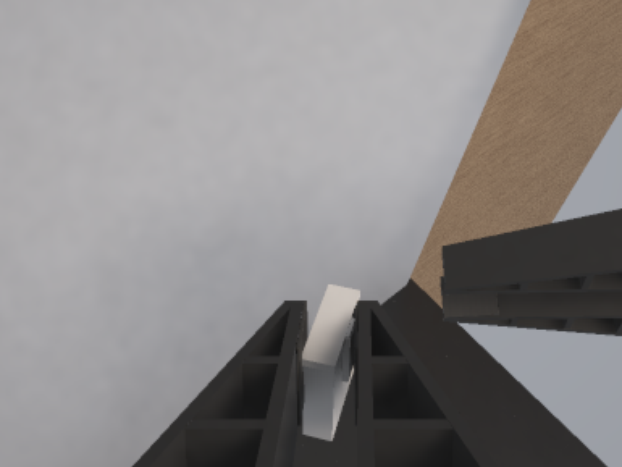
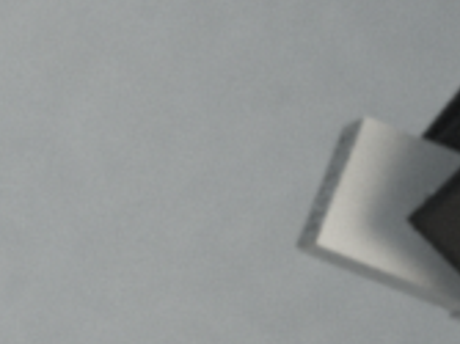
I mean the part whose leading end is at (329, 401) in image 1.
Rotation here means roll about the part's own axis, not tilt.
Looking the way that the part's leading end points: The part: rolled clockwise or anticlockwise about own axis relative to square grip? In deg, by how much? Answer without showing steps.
clockwise, 13.6°
